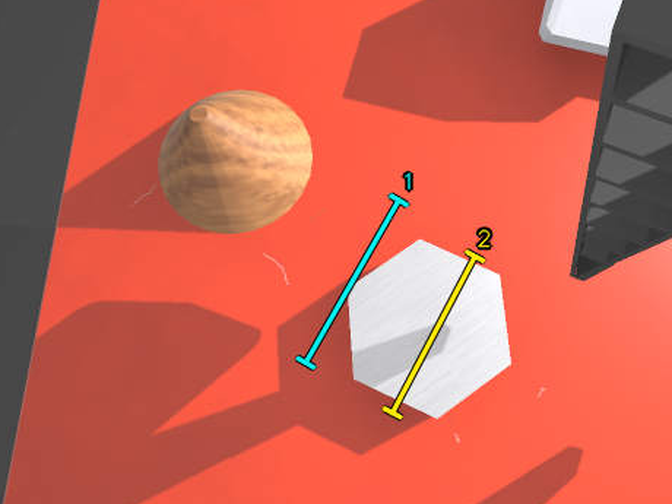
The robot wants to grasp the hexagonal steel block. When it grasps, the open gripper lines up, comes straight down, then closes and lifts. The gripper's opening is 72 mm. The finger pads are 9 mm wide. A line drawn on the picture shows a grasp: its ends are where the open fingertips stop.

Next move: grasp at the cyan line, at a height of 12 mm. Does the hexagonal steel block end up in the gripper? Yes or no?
No
